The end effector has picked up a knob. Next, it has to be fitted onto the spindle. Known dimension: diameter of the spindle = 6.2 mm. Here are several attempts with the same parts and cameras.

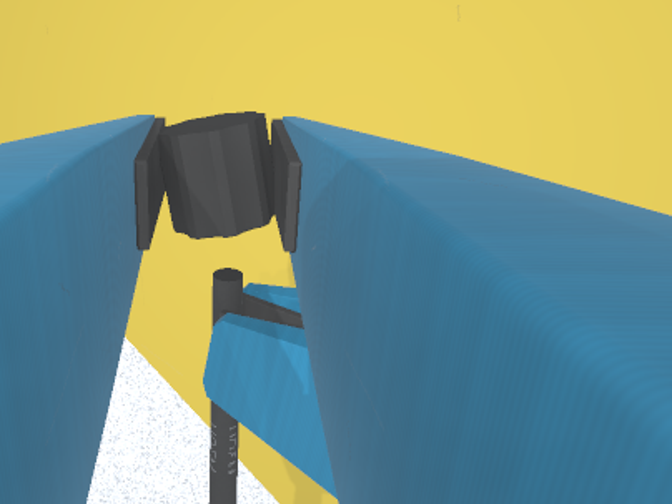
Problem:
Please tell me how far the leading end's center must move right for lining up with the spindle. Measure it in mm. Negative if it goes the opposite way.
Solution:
0.5

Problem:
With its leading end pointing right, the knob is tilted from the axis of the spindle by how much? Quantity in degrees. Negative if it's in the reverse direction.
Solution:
11

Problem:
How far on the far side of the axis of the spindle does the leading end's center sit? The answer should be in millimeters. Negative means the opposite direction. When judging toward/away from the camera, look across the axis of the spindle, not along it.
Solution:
2.8

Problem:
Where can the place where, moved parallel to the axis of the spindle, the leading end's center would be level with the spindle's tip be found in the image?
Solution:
[225, 268]

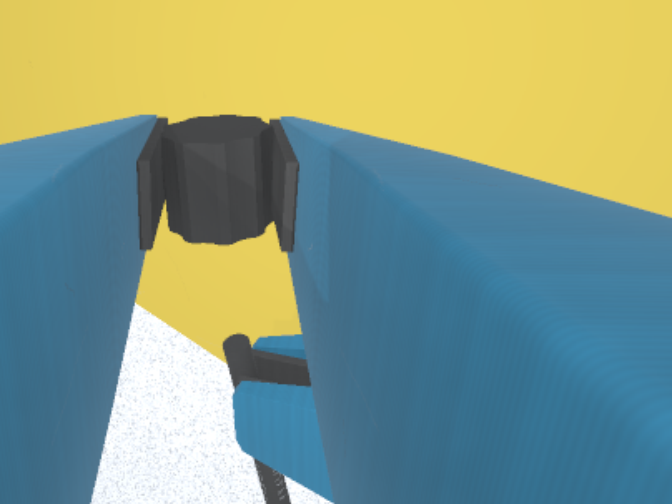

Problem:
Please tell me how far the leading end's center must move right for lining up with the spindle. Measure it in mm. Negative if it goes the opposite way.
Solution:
-3.5

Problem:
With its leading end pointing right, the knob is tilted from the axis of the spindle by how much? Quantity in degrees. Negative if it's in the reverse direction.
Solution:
-9

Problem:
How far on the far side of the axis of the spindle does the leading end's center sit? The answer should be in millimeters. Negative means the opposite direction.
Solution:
0.8

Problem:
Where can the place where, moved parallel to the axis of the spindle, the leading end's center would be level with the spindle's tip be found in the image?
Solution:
[250, 336]

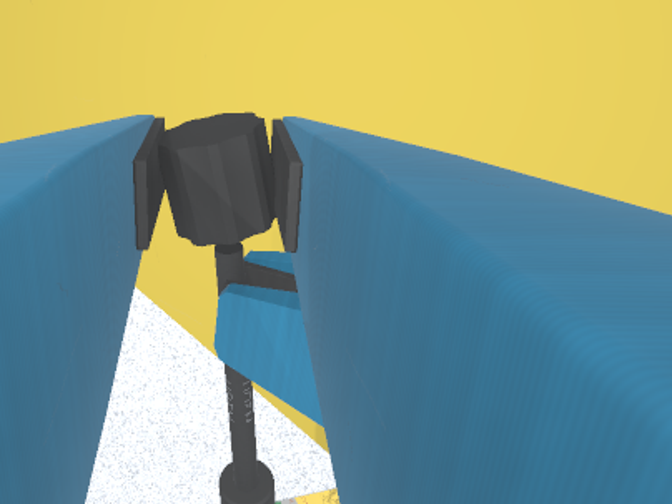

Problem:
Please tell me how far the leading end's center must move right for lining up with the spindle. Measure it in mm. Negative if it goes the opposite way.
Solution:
-0.4

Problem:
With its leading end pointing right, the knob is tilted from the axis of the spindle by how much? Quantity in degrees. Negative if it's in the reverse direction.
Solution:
7

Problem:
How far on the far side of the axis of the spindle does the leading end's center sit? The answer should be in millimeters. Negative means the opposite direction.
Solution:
-1.1

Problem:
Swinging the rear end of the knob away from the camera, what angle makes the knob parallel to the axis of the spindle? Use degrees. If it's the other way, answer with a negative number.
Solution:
0

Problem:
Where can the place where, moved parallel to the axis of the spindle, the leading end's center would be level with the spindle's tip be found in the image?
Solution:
[230, 249]

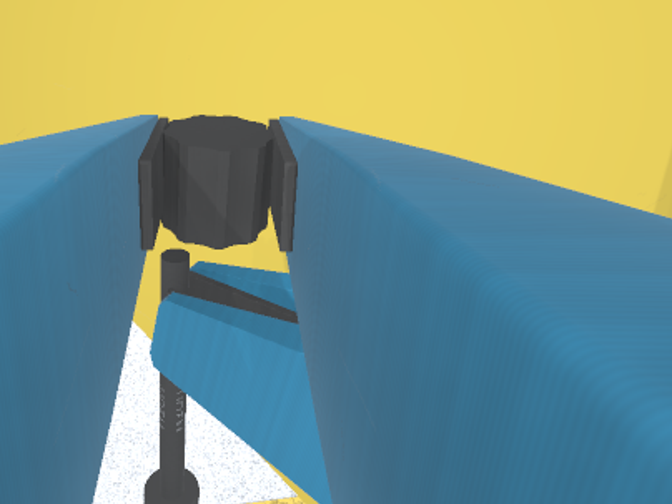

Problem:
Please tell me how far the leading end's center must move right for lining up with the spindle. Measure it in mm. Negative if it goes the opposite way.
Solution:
-7.9

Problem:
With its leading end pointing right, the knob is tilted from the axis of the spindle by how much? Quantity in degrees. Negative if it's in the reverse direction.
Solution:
-1

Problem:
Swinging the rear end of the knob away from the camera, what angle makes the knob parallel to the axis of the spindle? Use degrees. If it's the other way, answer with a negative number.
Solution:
3

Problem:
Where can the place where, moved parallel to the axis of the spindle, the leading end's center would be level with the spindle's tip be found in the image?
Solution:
[213, 256]

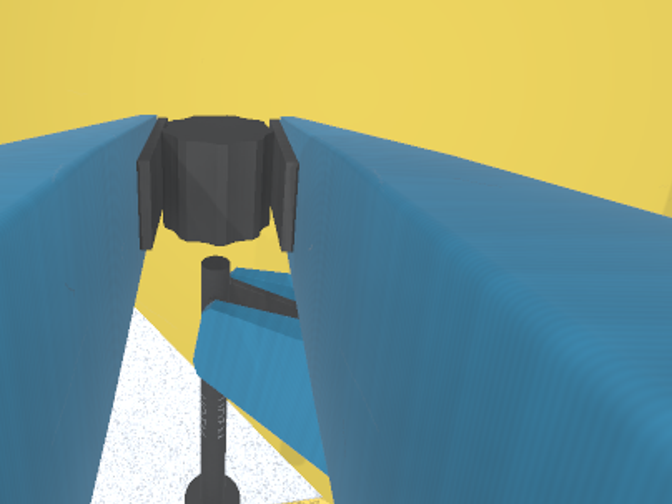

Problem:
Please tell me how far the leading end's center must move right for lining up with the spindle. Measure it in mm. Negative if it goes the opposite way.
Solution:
0.0

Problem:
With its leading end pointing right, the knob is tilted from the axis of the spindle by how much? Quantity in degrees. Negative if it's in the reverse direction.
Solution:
0

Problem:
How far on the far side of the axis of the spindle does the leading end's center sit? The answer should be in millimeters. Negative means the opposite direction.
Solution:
0.0

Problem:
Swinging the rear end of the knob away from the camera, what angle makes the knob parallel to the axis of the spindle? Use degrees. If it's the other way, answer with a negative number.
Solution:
0

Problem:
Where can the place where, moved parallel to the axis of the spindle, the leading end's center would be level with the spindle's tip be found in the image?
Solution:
[215, 262]

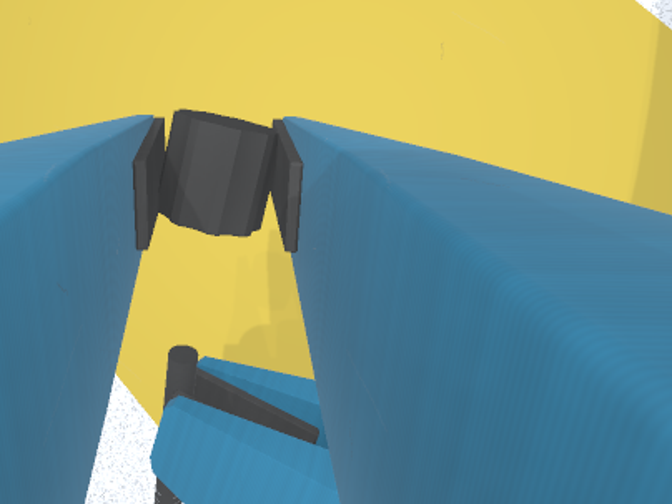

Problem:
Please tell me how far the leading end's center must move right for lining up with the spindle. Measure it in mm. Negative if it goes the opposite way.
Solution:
-1.9

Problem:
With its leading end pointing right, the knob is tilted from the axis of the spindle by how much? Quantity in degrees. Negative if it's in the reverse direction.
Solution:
-6

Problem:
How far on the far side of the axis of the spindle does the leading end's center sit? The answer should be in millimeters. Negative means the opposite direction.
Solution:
5.4

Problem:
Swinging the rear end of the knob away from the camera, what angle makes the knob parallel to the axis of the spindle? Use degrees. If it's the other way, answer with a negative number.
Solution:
-5

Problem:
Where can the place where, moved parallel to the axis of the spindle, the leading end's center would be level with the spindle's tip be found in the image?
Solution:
[194, 339]
